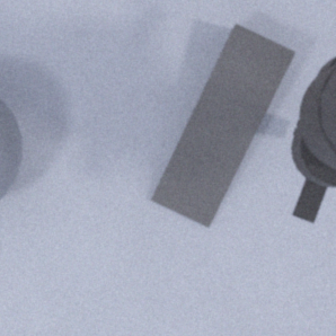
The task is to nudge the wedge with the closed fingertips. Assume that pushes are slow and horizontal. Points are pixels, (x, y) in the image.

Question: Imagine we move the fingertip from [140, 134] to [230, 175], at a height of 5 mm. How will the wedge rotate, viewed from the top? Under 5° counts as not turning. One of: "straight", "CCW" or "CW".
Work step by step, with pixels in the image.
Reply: In the image, it goes mostly right.
The center of mass is at [232, 105].
The push's line passes below the center of mass.
Pushing right, below the center of mass, turns it counterclockwise.
Answer: CCW
